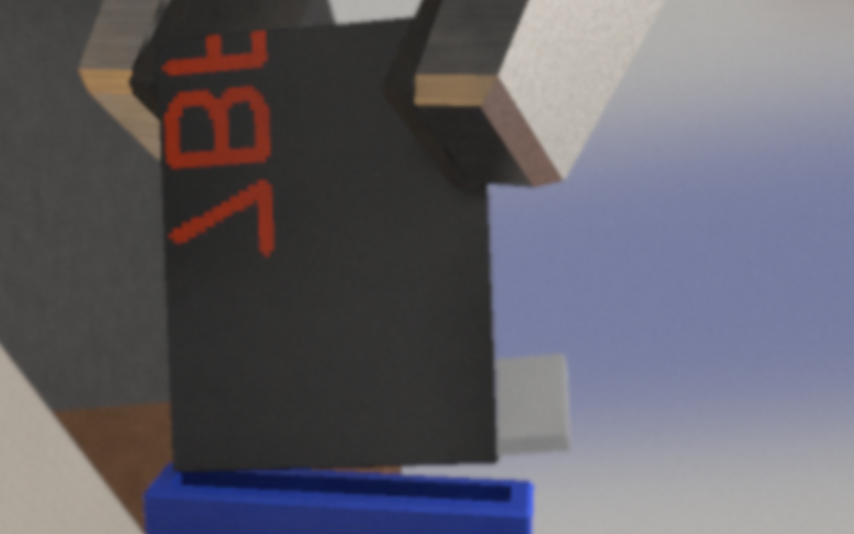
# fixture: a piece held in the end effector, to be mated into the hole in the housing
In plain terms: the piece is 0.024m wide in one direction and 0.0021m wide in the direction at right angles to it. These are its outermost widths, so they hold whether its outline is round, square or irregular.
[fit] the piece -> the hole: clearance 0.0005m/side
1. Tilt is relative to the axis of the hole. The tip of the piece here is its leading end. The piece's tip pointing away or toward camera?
toward
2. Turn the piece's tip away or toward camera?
away
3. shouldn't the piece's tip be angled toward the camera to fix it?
no
